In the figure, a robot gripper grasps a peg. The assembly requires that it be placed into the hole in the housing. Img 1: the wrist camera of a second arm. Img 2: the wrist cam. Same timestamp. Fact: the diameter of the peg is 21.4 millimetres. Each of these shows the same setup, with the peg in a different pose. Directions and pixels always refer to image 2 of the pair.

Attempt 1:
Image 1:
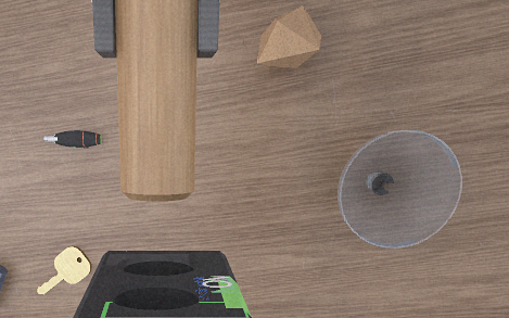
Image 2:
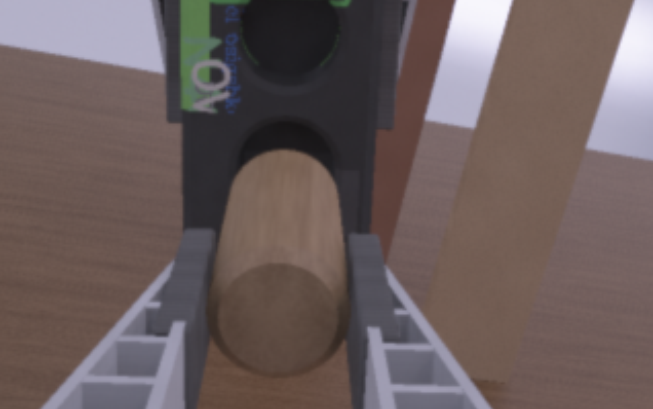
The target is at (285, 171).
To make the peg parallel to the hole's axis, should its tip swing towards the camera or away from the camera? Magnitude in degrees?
0 degrees
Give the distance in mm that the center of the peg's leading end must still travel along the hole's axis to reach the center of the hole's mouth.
20.2 mm

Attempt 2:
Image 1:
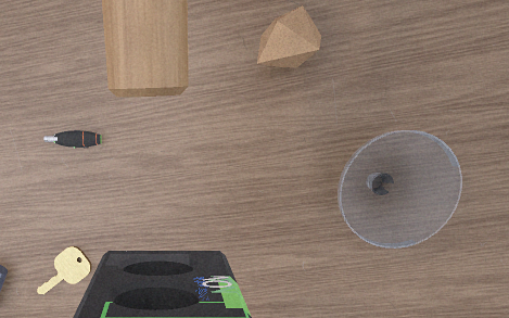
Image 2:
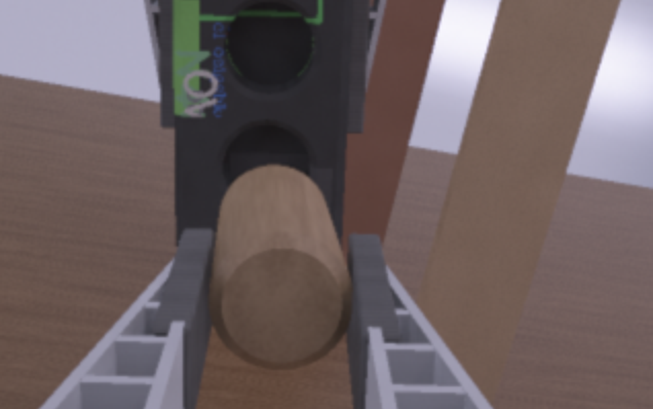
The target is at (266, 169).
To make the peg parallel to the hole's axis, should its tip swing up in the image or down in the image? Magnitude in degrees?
Up, 4 degrees
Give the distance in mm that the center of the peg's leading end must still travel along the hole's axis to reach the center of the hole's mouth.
47.2 mm

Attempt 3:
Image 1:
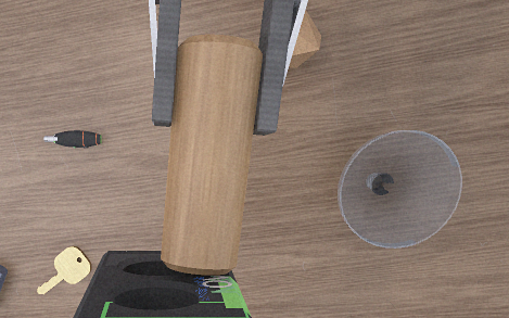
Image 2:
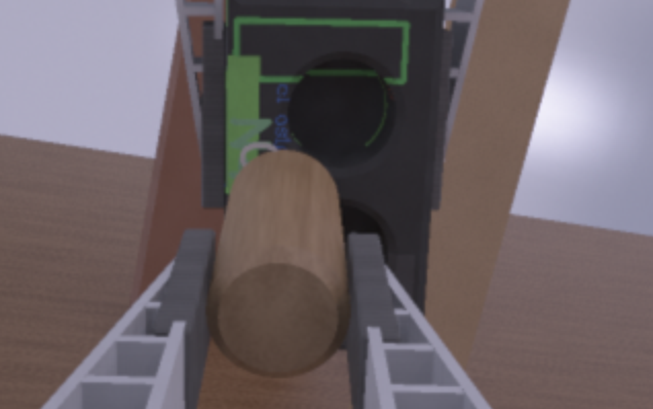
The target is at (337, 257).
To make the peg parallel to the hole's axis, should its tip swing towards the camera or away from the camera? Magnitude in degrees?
Away, 2 degrees
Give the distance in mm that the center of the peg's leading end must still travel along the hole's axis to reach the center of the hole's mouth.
2.2 mm

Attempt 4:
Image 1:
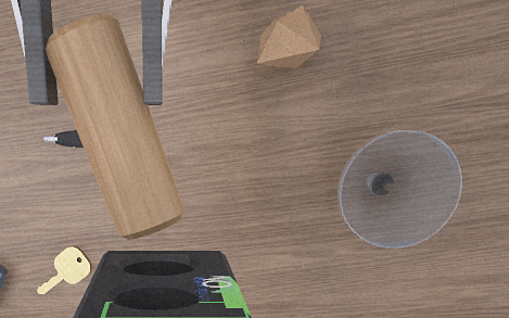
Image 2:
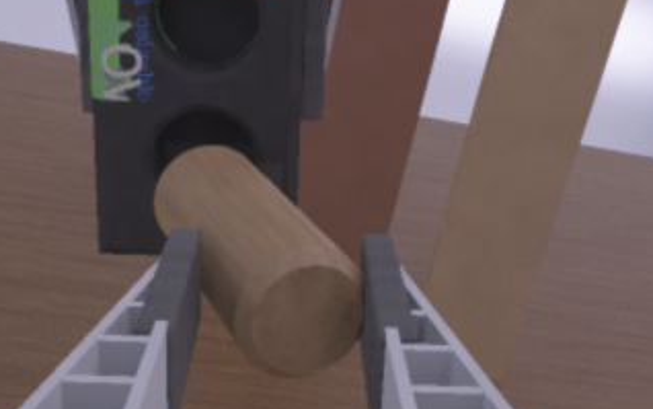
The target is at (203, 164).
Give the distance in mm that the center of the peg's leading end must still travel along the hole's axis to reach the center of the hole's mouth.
10.4 mm

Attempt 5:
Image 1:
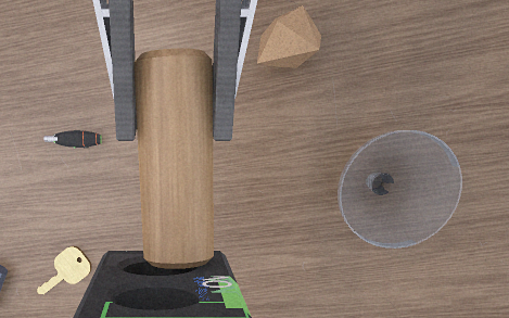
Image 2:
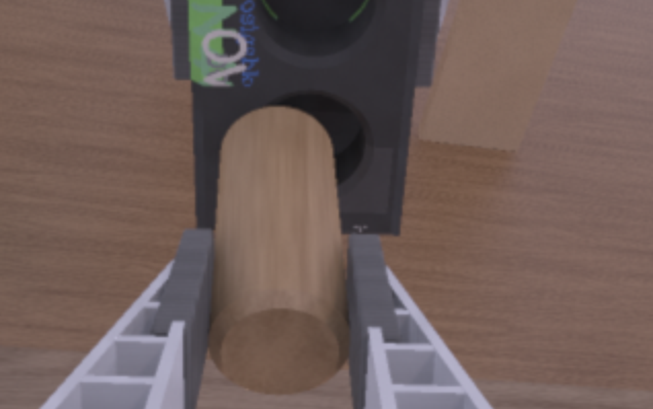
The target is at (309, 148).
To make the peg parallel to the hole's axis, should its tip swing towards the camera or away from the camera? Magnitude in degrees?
Away, 2 degrees
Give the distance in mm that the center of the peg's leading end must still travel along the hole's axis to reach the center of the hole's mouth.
0.6 mm
